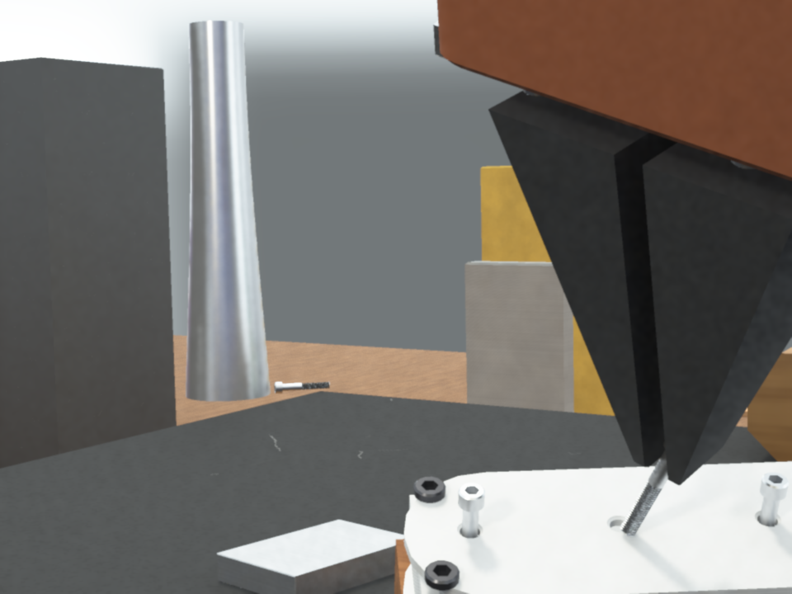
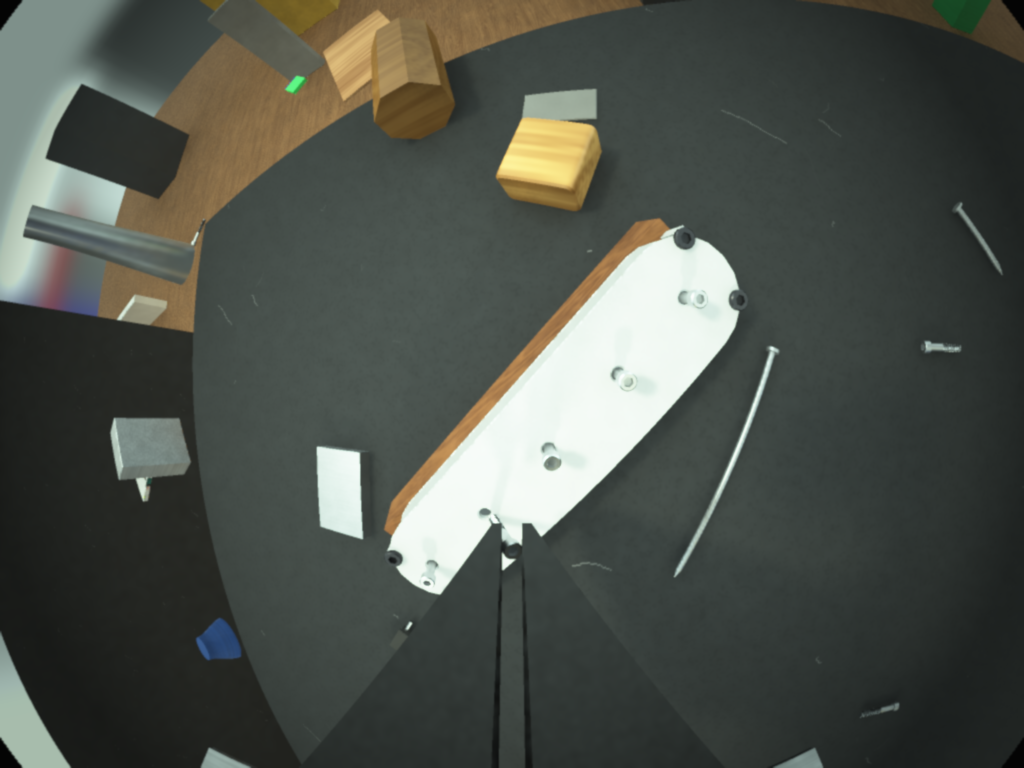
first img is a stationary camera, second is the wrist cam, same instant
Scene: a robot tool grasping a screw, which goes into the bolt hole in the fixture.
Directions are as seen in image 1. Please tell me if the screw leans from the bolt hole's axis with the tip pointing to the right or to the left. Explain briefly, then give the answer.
Tip at [627, 530]
10 mm back along its center line: [651, 489]
If it were straight, that would be at [633, 485]
The difference has a component of 18.9 px to the right
At about 5.92 px/mm, that's 18.9 / 5.92 = 3.2 mm
Its back end leans asin(3.2 / 10) = 19° that way, so its tip points to the left
Answer: left
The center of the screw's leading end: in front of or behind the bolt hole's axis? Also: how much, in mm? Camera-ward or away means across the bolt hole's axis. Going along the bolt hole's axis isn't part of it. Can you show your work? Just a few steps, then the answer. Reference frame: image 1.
Image 1: tip at [627, 530], bolt hole at [620, 524]
Image 2: tip at [493, 518], bolt hole at [485, 514]
Let g be the gap along the axis, d the offset away from image 1's camera, and s the offset to the right in image 1
s ≈ 1.4 mm
In image 1 it looks -1.0 mm out along the axis: 0.78 g + 0.63 d = -1.0
In image 2 it looks 1.0 mm out along the axis: 0.55 g - 0.65 d - 0.53 s = 1.0
Solving: g = 0.5 mm, d = -2.2 mm
Answer: 2.2 mm in front
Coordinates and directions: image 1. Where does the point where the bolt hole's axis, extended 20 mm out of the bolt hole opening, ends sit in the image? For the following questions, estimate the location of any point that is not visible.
[631, 432]
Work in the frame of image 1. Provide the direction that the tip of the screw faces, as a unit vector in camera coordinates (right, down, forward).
[-0.33, 0.80, 0.50]
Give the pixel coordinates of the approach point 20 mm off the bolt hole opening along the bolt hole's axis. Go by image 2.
[480, 557]
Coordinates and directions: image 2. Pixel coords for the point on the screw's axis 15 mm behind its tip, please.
[505, 539]
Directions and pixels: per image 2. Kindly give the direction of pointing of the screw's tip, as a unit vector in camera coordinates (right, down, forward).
[-0.25, -0.02, 0.97]
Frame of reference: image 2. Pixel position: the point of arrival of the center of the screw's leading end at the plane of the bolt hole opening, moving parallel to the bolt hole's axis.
[493, 517]
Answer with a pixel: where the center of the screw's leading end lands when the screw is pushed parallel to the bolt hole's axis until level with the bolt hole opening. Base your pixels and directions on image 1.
[627, 533]
